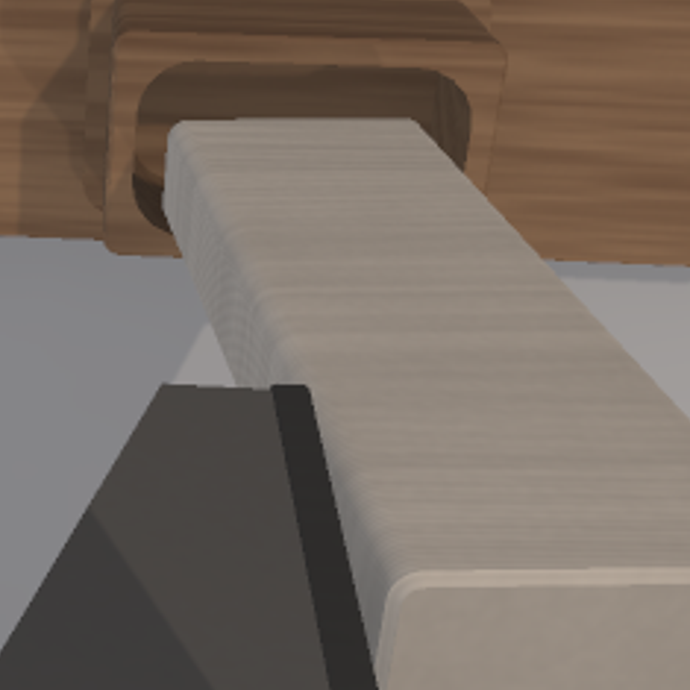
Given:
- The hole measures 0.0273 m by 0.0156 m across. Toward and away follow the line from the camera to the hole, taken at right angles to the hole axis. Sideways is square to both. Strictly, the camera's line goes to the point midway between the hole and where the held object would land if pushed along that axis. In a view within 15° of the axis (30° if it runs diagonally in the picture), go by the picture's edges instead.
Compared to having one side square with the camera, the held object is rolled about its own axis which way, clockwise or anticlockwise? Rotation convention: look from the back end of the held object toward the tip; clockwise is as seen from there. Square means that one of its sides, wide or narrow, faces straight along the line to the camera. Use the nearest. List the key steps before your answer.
Across its tip, its midline runs from (170, 169) to (408, 167)
Square to the camera, that would run from (187, 232) to (395, 101)
So it's rolled about 35° clockwise
So: Clockwise

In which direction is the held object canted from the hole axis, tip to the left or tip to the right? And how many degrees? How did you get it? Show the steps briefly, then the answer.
Tip at (289, 168)
50 mm back along its center line: (520, 525)
If it were straight, that would be at (397, 493)
The difference has a component of 107.3 px to the right
At about 20.19 px/mm, that's 107.3 / 20.19 = 5.3 mm
Its back end leans asin(5.3 / 50) = 6° that way, so its tip points to the left
So: Left, 6 degrees

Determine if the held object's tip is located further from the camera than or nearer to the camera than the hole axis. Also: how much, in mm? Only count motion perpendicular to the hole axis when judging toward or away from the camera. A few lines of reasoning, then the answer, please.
Tip at (289, 168), hole at (298, 154)
Gap along the axis ≈ 3.8 mm
Pushed straight in, it lands at (284, 153)
Its miss has a component of 5.9 px nearer to the camera
Scale that way ≈ 11.22 px/mm
Offset = 5.9 / 11.22 = 0.5 mm
So: Nearer, 0.5 mm

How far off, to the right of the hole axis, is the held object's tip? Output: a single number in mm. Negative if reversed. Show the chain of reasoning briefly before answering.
Tip at (289, 168), hole at (298, 154)
Gap along the axis ≈ 3.8 mm
Pushed straight in, it lands at (284, 153)
Its miss has a component of 12.7 px to the left
Scale that way ≈ 12.31 px/mm
Offset = 12.7 / 12.31 = 1.0 mm
So: -1.0

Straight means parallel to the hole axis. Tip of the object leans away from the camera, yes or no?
No

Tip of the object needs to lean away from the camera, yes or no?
Yes

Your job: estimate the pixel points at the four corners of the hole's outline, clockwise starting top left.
(139, 58), (480, 70), (452, 248), (129, 233)

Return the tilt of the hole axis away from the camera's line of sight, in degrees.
20 degrees
